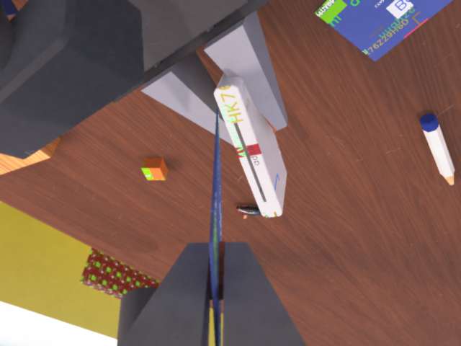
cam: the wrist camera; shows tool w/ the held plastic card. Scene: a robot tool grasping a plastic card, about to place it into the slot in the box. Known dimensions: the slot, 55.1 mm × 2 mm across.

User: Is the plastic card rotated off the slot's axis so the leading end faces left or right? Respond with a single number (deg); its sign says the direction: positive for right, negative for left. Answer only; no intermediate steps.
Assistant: -9
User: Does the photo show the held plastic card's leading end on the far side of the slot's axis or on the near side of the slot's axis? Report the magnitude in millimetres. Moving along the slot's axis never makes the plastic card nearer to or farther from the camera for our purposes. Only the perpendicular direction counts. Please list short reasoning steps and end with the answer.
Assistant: Leading end at (219, 165), slot at (251, 165)
Gap along the axis ≈ 29.0 mm
Pushed straight in, it lands at (231, 130)
Its miss has a component of 27.5 px to the near side
Scale that way ≈ 1.52 px/mm
Offset = 27.5 / 1.52 = 18.1 mm
So: 18.1 mm to the near side
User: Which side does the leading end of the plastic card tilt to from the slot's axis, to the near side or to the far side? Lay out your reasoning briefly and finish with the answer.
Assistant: If it were straight, the plastic card would be seen about 40° from end-on
It's seen about 28° from end-on
Its rear end leans 40 - 28 = 12° to the near side, so its leading end points to the far side
So: Far side
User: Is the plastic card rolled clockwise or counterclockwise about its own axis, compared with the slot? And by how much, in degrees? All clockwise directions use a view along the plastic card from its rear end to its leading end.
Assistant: 18° clockwise
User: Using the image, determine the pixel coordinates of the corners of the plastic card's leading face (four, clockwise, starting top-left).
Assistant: (216, 111), (218, 111), (222, 211), (220, 211)
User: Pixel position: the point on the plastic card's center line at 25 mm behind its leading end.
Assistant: (218, 194)
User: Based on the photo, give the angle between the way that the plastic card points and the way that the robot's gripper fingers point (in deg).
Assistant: 1
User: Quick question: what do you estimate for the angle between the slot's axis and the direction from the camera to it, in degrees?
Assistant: 39
